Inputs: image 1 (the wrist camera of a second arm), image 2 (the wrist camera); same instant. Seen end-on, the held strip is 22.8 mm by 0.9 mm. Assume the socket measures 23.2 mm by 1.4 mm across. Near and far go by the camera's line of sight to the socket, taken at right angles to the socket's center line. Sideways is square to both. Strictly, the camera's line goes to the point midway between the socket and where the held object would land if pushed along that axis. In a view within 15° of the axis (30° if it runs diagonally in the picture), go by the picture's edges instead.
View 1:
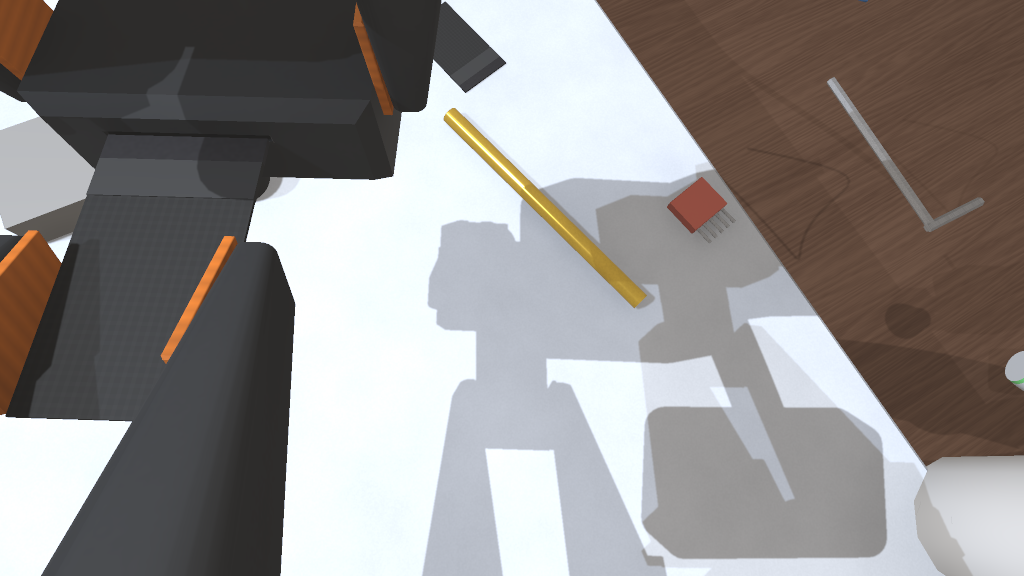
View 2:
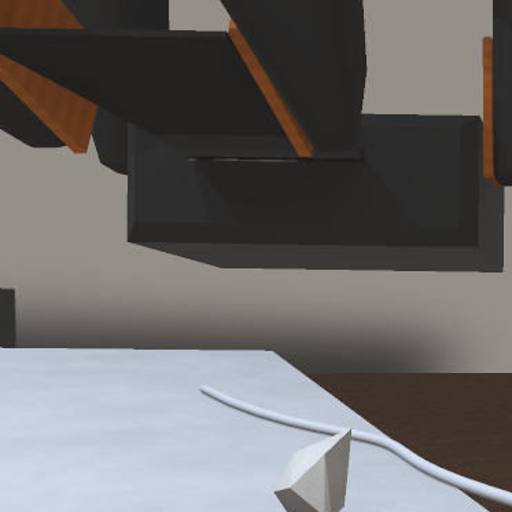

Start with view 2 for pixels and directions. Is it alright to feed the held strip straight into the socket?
Yes. It's lined up and straight, so slide it straight in.
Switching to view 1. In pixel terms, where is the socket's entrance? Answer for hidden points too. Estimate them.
(189, 137)
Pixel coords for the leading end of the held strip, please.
(189, 138)
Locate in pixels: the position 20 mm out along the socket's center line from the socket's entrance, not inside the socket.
(151, 263)
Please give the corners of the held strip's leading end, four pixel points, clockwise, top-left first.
(108, 134), (267, 138), (269, 142), (112, 138)
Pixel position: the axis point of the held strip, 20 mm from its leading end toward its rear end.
(151, 264)
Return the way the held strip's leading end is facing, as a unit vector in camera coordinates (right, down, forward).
[0.03, -0.91, 0.41]
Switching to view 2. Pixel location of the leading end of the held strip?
(275, 153)
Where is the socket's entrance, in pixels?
(275, 154)
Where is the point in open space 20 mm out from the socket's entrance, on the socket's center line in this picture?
(205, 106)
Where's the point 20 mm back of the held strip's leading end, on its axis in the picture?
(204, 106)
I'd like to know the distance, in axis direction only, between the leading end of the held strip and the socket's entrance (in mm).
0
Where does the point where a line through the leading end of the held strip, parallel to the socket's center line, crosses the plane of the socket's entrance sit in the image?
(275, 154)
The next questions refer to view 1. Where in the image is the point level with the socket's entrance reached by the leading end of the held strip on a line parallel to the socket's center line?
(189, 137)
